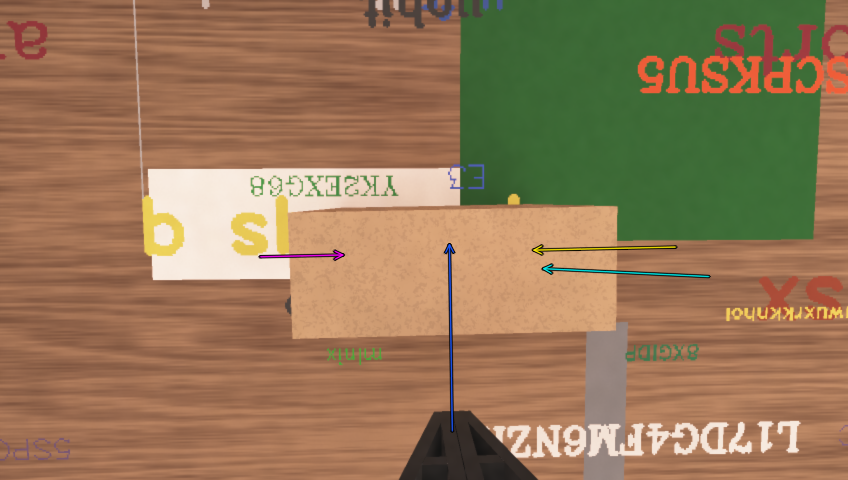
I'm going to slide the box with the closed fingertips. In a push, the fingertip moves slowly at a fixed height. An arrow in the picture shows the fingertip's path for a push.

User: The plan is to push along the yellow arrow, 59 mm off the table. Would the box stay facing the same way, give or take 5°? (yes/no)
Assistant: yes
